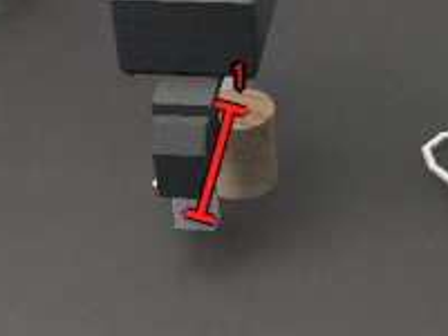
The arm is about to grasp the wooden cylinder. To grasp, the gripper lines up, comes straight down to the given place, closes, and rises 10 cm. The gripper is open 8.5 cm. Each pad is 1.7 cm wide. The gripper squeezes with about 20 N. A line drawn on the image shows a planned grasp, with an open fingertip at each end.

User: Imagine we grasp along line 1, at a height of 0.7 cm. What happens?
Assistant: It's held firmly, and lifts cleanly.
